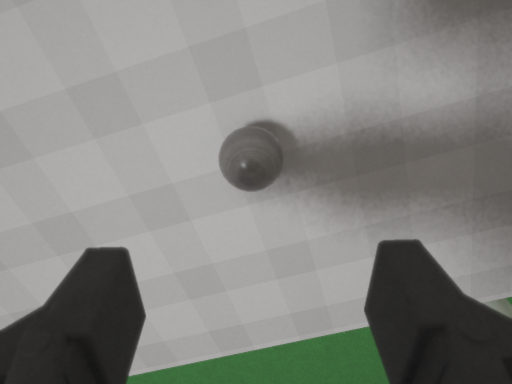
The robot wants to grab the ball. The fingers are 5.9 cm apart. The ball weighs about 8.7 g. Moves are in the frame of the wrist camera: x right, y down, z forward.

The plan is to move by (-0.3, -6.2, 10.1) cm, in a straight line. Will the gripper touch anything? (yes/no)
yes

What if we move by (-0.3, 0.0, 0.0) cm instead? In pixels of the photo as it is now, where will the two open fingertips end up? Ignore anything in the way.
(124, 284) and (356, 278)

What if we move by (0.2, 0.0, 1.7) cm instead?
(163, 269) and (357, 264)

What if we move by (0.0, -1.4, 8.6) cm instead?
(196, 211) and (314, 208)

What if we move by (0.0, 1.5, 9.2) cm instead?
(198, 266) and (312, 263)

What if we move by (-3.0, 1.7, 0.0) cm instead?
(22, 351) and (254, 344)
